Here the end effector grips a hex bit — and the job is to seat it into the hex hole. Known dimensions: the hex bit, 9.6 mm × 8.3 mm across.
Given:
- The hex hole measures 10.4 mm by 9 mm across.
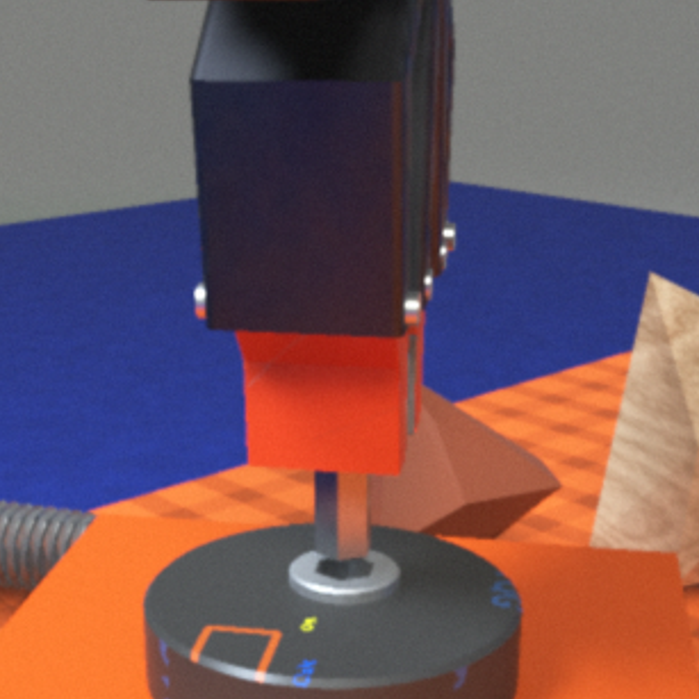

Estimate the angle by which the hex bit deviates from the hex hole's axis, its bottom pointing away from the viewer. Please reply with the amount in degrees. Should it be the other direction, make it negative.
-3

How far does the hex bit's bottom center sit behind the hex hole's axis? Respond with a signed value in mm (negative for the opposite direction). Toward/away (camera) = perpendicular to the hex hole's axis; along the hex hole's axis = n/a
-1.1

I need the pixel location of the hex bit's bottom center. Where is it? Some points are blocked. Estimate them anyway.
(343, 552)

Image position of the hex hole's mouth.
(344, 567)

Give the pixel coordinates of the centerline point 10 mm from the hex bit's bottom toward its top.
(342, 493)

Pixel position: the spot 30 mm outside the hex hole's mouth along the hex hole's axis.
(346, 389)

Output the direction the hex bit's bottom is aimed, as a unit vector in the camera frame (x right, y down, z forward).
[0.03, 0.96, 0.29]

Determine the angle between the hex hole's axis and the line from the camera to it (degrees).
66

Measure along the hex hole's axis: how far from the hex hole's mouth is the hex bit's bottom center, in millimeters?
3.1 mm

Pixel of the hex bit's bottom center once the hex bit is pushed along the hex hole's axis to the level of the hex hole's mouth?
(343, 570)

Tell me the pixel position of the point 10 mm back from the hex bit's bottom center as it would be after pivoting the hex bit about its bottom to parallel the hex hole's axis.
(344, 494)

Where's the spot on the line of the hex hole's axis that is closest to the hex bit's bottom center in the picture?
(344, 550)

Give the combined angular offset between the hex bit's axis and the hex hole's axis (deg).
3
